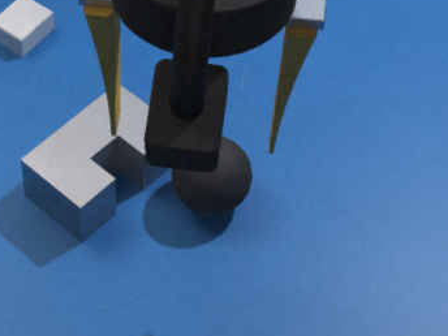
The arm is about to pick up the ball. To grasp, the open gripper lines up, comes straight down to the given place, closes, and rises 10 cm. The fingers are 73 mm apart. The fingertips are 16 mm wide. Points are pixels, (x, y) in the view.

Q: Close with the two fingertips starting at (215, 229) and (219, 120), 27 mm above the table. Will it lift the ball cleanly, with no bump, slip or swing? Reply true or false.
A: true
